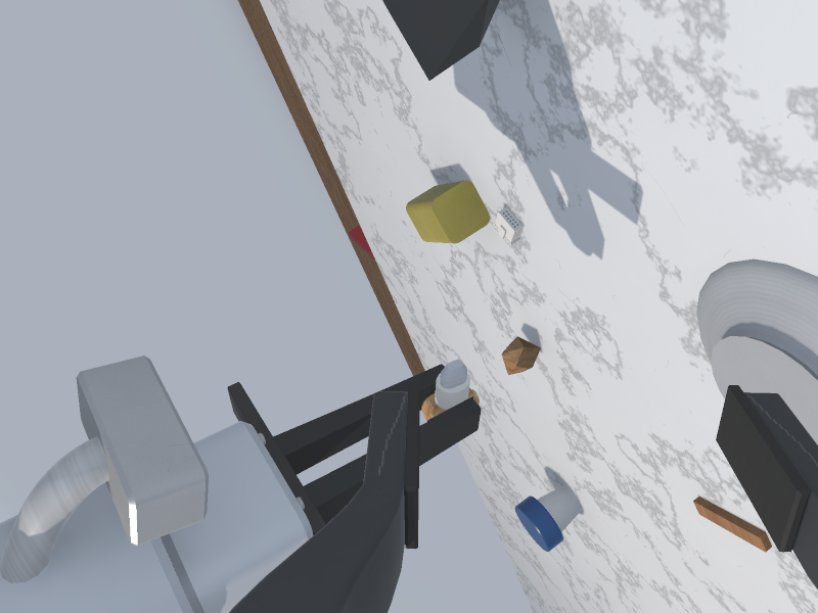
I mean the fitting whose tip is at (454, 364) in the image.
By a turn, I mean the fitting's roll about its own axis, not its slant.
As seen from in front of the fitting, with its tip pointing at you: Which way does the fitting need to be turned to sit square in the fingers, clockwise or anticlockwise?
Anticlockwise
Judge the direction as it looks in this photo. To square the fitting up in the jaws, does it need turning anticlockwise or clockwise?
Anticlockwise
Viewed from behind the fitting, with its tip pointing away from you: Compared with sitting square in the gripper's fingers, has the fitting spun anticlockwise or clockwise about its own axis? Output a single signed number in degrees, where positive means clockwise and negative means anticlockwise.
-5
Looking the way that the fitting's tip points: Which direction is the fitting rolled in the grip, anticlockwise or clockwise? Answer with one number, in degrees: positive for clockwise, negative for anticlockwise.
-5
